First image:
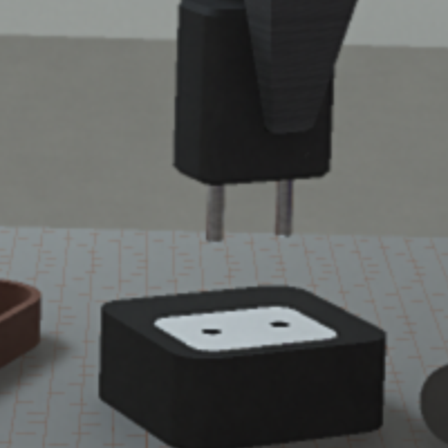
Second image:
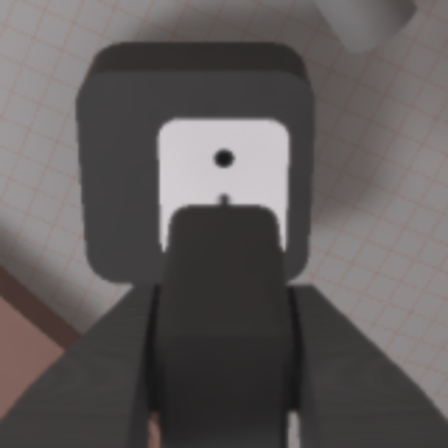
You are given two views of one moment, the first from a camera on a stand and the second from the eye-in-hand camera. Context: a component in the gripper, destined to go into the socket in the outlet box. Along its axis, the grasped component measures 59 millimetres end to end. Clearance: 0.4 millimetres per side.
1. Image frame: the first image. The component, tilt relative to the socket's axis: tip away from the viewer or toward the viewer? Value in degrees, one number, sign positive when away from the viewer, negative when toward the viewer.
0

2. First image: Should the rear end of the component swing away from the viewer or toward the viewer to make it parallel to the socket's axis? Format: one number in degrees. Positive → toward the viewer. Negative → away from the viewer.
0

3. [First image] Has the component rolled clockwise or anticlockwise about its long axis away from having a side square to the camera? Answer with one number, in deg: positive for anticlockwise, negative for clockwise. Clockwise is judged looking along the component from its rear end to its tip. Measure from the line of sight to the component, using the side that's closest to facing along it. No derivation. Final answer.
27

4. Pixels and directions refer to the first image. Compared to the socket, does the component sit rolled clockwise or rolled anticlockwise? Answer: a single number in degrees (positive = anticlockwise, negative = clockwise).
0

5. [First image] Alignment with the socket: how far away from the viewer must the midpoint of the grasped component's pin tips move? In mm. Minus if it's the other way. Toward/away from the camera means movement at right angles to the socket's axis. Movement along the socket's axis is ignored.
0.0
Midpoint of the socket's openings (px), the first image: (245, 328)
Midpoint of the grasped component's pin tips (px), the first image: (249, 238)
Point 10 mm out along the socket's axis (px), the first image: (247, 288)
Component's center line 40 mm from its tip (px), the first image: (255, 79)
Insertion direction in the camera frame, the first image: [-0.04, 0.99, 0.15]
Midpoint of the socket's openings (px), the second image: (224, 193)
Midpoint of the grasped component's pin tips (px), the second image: (224, 239)
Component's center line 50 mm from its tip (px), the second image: (223, 380)
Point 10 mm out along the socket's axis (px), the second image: (224, 212)
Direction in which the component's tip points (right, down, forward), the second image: [0.00, -0.30, 0.95]
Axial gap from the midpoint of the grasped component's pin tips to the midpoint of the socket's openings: 22.8 mm
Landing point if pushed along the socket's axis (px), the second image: (224, 194)
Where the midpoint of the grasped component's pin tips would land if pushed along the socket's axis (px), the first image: (245, 328)
